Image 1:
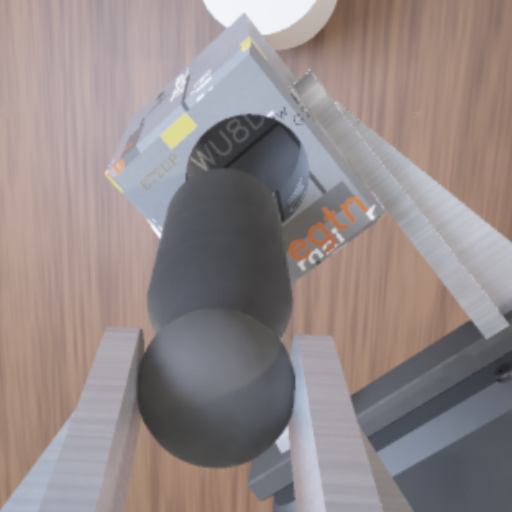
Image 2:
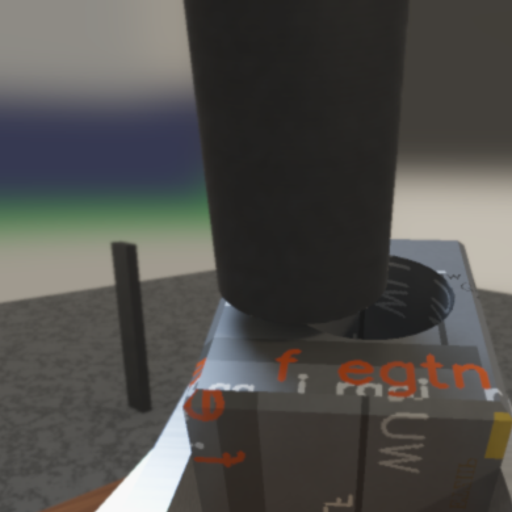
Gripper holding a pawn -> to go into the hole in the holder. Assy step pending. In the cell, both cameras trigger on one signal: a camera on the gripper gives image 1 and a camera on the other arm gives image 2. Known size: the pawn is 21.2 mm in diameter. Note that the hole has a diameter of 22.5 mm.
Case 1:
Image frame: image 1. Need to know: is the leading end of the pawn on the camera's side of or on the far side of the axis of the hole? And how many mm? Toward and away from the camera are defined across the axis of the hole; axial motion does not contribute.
7.7 mm to the far side
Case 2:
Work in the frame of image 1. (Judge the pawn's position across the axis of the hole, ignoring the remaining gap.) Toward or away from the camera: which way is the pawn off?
Away from the camera
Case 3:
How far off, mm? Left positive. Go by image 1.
4.8 mm
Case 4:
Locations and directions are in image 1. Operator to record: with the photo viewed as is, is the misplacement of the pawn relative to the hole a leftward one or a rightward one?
Leftward
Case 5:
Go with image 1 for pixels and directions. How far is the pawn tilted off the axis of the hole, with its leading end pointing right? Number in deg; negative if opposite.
+1
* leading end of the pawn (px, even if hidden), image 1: [222, 224]
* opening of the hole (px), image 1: [247, 177]
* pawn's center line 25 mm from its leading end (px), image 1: [220, 279]
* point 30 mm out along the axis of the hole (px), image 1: [252, 237]
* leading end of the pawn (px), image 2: [302, 281]
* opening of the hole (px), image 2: [368, 291]
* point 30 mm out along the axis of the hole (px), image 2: [385, 28]
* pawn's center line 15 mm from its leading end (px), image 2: [299, 159]
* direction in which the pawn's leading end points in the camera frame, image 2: [0.02, 0.78, 0.63]
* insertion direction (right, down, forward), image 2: [0.02, 0.77, 0.64]
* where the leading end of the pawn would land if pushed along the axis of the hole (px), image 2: [302, 302]
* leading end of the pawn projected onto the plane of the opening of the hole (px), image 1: [222, 218]
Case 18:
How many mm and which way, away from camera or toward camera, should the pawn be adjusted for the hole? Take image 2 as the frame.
2.9 mm away from the camera.
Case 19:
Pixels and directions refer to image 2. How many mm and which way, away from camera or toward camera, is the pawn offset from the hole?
2.9 mm toward the camera.
